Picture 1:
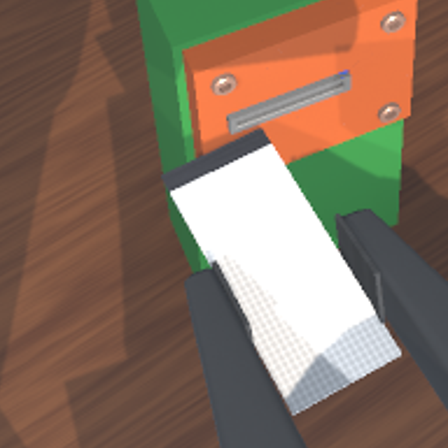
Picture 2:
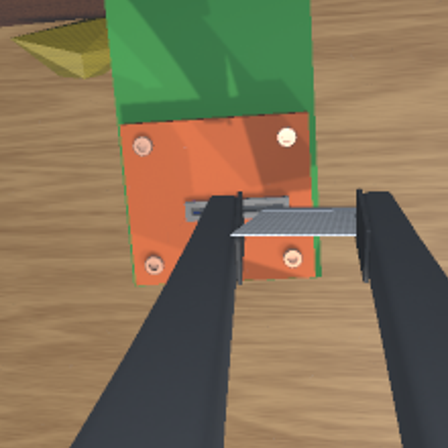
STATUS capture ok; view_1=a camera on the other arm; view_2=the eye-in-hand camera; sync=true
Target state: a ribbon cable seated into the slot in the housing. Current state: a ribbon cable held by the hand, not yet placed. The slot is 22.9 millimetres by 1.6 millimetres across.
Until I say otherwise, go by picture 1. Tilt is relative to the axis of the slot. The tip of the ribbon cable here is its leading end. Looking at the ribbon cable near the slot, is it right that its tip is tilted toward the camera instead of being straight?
Yes
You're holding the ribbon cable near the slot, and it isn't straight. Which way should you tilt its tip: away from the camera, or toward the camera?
away
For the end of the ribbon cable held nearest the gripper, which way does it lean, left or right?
right
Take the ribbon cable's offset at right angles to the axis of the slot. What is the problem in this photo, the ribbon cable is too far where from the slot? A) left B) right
A
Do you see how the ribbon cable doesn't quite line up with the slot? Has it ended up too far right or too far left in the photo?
It's ended up too far left.
